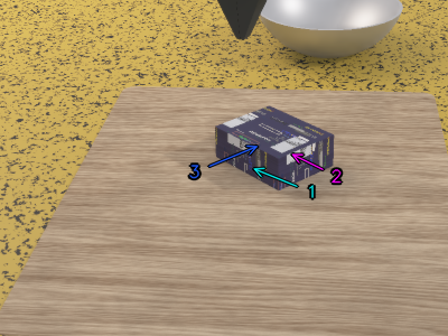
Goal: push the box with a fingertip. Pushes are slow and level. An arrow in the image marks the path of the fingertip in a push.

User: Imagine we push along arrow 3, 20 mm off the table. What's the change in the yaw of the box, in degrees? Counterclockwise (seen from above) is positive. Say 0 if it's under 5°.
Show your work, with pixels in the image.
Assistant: The push goes from (209, 166) to (256, 146).
In the image, it goes mostly right.
The center of mass is at (273, 146). Projected to the push's height, it's at (273, 139).
The push's line passes through the center of mass.
Pushing right, through the center of mass, slides it with almost no turn.
Answer: 0
